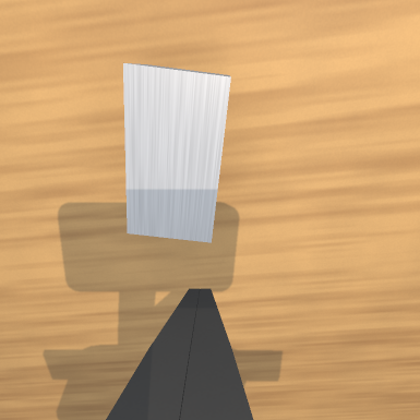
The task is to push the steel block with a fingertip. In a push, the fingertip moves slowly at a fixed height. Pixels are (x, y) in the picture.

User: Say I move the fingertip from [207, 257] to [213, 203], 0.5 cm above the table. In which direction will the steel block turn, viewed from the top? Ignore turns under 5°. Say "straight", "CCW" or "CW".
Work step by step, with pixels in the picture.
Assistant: In the picture, it goes mostly up.
The center of mass is at [178, 153]. Projected to the push's height, it's at [182, 147].
The push's line passes right of the center of mass.
Pushing up, right of the center of mass, turns it counterclockwise.
Answer: CCW
